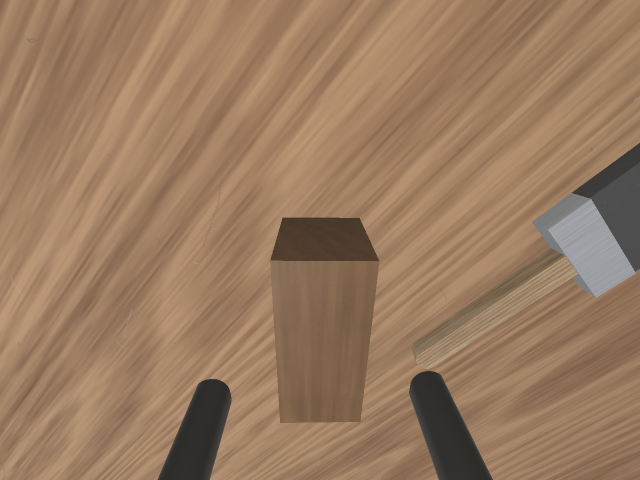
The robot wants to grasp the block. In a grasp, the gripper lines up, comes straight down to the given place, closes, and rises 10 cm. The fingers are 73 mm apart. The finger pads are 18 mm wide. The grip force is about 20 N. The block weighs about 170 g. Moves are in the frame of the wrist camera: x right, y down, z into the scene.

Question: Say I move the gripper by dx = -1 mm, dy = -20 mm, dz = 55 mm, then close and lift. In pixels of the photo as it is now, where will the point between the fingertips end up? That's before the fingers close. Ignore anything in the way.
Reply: (319, 308)

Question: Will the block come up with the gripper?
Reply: Yes.

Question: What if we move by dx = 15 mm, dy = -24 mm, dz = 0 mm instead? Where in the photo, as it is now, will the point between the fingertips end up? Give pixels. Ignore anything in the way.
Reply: (355, 331)

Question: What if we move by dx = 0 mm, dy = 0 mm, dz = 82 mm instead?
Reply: (320, 326)
